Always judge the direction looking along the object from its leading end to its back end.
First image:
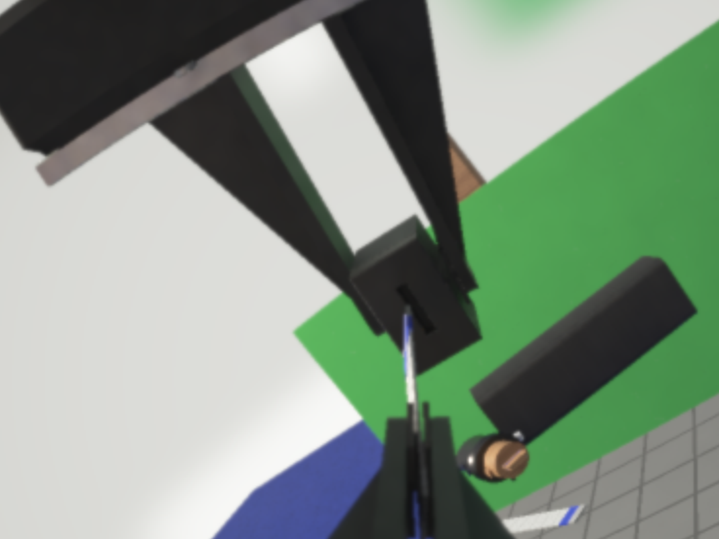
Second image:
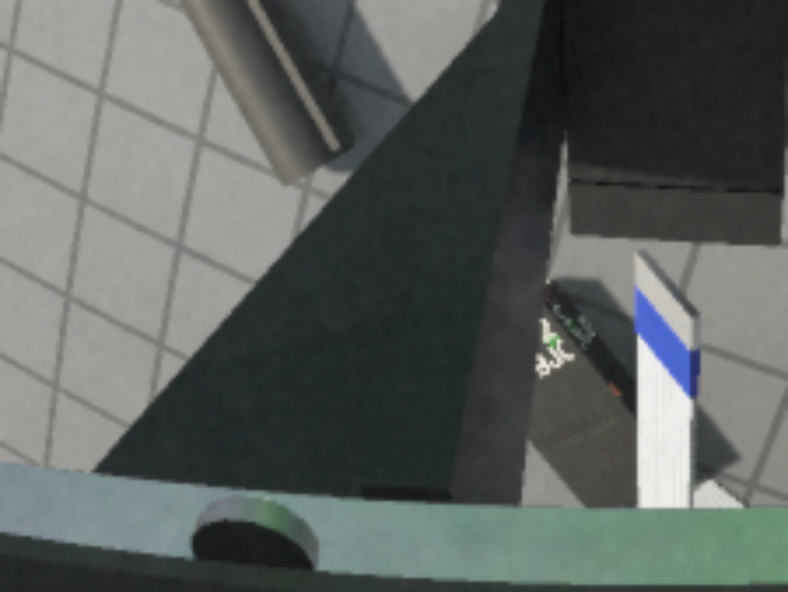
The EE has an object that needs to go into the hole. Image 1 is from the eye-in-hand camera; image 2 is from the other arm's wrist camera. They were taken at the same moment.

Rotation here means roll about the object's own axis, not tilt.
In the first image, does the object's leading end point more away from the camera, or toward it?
Away
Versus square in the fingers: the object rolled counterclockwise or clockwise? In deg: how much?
2 degrees counterclockwise
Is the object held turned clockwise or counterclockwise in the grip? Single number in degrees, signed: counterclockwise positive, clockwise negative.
+2
